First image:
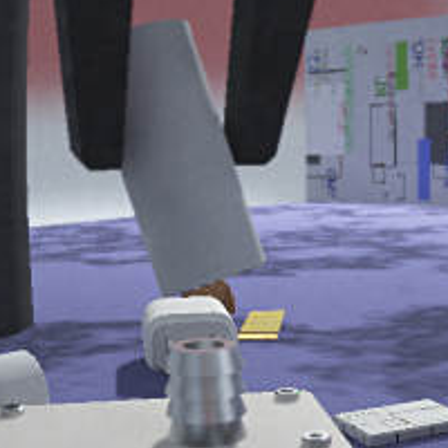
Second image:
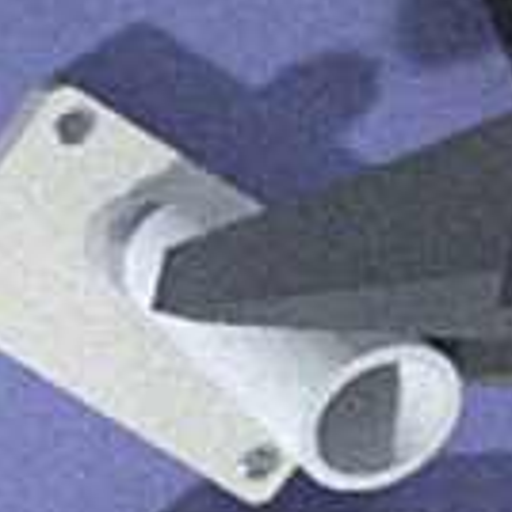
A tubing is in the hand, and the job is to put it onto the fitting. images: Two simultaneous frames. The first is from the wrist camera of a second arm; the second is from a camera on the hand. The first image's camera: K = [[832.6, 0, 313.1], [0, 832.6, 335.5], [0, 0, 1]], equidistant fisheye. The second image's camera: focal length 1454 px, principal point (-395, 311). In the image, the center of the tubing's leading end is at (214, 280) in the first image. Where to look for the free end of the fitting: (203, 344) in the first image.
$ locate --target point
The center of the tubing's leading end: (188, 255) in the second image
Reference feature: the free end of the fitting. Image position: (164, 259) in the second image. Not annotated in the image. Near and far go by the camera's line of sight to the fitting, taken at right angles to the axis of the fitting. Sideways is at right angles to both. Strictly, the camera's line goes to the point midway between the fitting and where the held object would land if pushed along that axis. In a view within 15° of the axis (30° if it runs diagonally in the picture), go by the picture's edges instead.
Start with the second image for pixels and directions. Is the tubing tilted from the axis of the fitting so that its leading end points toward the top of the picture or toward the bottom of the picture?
Up

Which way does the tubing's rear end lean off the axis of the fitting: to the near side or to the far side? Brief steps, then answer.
If it were straight, the tubing would be seen about 21° from end-on
It's seen about 38° from end-on
Its rear end leans 38 - 21 = 17° to the far side, so its leading end points to the near side
=> Far side

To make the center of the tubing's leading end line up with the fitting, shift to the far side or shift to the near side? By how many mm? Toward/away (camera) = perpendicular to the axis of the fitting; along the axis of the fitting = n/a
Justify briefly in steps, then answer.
The second image: leading end at (188, 255), fitting at (164, 259)
The first image: leading end at (214, 280), fitting at (203, 344)
Let g be the gap along the axis, d the offset away from the second image's camera, and s the offset downward in the second image
s ≈ -2.1 mm
In the second image it looks 2.1 mm out along the axis: 0.36 g + 0.93 d + 0.01 s = 2.1
In the first image it looks 10.7 mm out along the axis: 0.98 g - 0.02 d + 0.21 s = 10.7
Solving: g = 11.3 mm, d = -2.1 mm
=> 2.1 mm to the far side

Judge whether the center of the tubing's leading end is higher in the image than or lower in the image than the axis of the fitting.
Higher
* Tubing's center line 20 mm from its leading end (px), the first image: (177, 167)
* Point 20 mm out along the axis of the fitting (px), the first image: (199, 228)
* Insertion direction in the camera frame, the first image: [0.01, 0.98, 0.21]
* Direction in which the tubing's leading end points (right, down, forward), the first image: [0.31, 0.94, 0.15]
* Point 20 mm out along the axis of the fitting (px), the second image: (214, 289)
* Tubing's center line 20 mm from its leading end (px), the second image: (267, 323)
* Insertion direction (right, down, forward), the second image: [0.05, -0.23, 0.97]
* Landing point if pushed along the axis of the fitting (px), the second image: (161, 240)
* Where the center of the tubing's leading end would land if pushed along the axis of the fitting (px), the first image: (216, 346)
